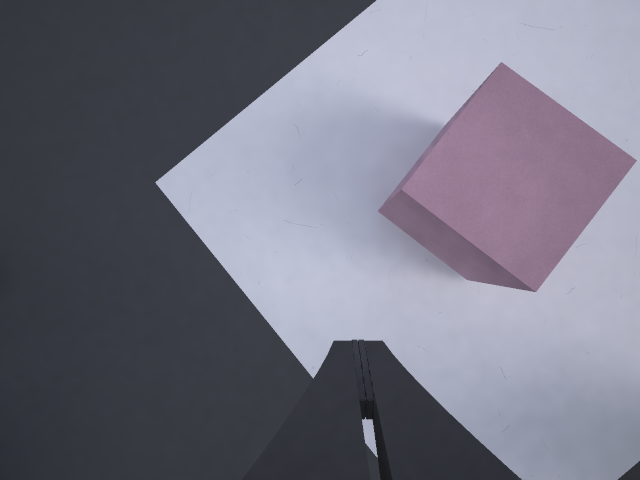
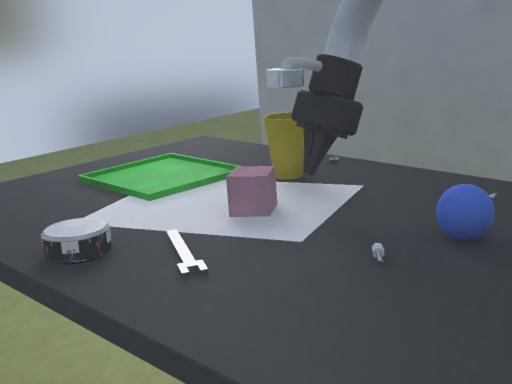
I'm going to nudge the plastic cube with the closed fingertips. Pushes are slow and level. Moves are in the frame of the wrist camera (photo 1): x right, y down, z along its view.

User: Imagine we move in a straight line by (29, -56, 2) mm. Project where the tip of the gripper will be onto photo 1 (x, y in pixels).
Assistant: (436, 193)

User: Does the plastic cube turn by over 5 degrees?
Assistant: Yes
